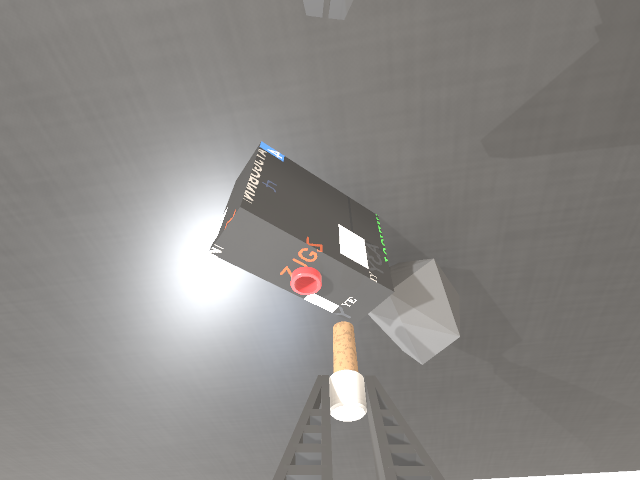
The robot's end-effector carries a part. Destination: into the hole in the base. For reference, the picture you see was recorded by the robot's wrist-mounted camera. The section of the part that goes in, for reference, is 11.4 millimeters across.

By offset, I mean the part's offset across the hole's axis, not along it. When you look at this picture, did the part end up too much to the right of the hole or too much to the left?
right
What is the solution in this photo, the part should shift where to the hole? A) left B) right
A
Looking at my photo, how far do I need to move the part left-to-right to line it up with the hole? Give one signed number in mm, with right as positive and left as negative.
-19 mm
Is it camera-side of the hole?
No.
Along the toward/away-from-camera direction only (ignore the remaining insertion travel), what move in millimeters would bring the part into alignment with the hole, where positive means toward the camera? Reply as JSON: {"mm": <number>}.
{"mm": 23}
